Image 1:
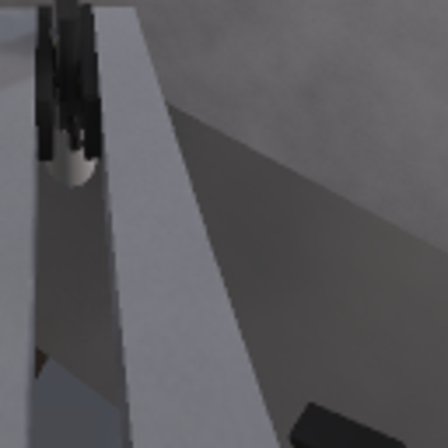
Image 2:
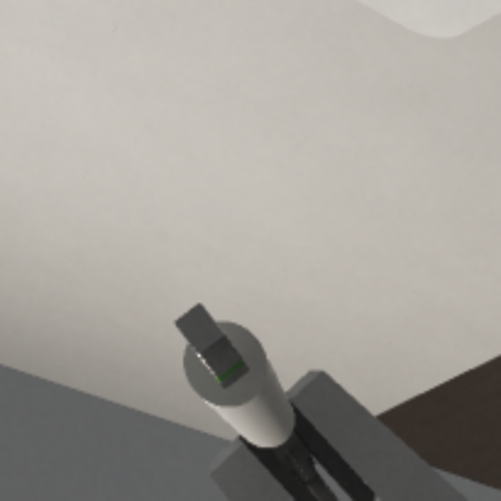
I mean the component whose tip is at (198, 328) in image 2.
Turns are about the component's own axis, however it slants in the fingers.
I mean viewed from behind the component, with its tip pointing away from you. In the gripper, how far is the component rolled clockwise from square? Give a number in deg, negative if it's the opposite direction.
-5.5

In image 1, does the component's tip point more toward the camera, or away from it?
Away

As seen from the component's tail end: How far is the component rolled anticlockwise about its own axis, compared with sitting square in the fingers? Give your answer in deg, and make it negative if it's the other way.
5.5
